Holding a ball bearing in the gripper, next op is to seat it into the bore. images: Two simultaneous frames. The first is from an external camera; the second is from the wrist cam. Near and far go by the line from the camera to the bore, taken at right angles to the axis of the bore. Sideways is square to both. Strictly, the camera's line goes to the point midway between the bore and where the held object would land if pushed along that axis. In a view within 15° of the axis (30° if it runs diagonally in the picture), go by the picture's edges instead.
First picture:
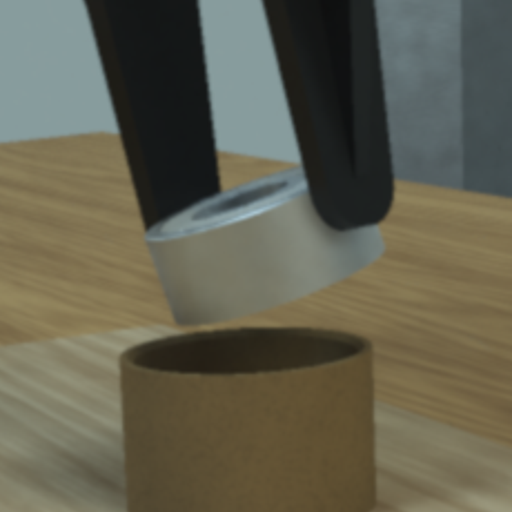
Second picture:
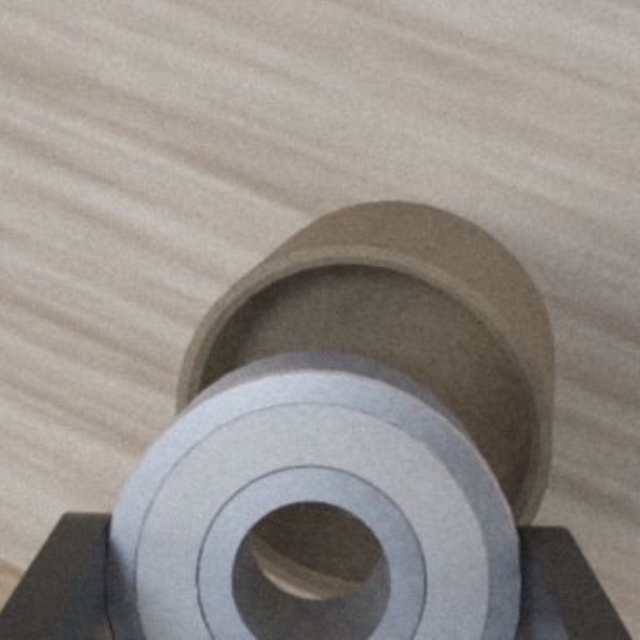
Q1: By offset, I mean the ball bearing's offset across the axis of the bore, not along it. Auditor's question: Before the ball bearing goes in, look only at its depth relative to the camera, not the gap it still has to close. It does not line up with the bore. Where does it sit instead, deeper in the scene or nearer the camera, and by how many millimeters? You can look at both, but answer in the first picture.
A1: Deeper in the scene, 3.3 mm
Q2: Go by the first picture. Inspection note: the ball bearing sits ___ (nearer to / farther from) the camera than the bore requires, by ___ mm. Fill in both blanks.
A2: Farther from, 3.3 mm
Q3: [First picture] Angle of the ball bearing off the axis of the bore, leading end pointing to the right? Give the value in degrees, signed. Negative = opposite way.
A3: 17
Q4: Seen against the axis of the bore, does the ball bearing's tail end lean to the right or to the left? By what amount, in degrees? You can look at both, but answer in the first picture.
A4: left, 17 degrees
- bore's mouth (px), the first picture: (244, 350)
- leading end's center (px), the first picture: (278, 284)
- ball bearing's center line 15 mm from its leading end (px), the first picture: (249, 200)
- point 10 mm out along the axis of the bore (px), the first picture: (242, 291)
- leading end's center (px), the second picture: (316, 530)
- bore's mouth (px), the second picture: (355, 431)
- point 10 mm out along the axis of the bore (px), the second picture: (336, 470)
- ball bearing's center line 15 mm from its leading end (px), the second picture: (311, 579)
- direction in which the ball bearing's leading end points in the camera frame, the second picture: [0.06, 0.02, 1.00]
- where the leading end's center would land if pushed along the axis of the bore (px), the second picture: (338, 486)
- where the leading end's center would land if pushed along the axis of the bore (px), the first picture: (280, 344)
